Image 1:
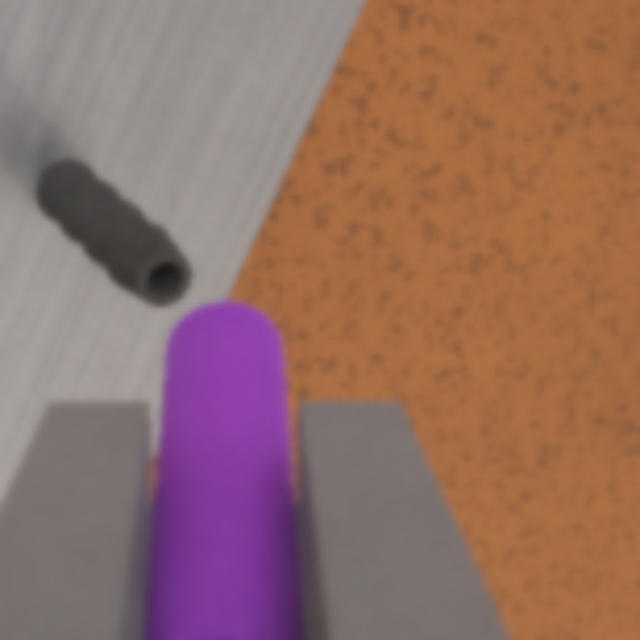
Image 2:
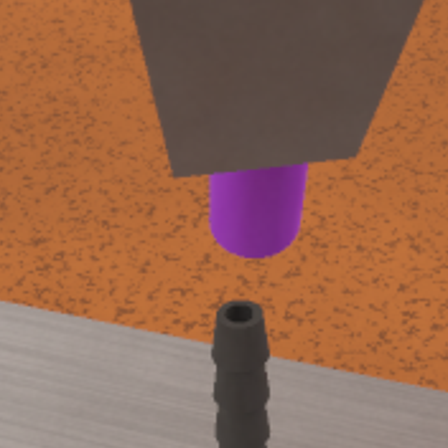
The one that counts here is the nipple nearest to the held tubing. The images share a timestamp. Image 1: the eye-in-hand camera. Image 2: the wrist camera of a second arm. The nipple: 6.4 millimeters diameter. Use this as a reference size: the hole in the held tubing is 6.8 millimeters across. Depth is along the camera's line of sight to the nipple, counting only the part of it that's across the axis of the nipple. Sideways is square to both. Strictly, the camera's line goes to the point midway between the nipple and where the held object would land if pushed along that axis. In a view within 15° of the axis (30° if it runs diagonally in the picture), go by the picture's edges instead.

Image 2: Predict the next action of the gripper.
Tilt the held tubing's tail end 2 degrees to the left and 25 degrees further from the camera, pivoting on its leading end. Shift the held tubing 1.7 mm to the left. Then slide it straight on.
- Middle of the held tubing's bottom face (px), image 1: (224, 354)
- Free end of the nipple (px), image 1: (165, 279)
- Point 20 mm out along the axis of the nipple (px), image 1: (273, 377)
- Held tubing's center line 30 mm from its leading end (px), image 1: (224, 564)
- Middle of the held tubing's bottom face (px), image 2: (254, 220)
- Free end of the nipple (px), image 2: (239, 313)
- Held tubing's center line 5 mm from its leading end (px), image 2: (256, 194)
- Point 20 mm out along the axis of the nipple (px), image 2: (235, 152)
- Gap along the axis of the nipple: 11.8 mm
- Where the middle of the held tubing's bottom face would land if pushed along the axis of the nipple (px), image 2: (255, 312)
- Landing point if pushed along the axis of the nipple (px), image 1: (164, 298)
